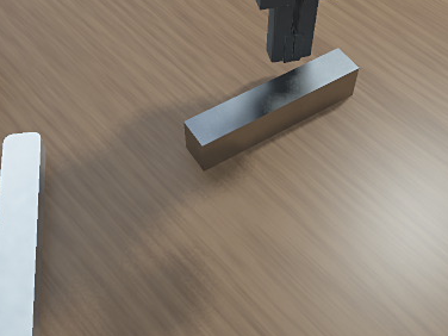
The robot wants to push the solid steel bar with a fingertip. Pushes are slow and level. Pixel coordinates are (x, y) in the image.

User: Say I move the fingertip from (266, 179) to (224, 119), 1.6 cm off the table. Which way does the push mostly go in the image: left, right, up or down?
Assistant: up

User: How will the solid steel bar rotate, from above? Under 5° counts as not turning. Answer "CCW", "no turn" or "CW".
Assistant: CW
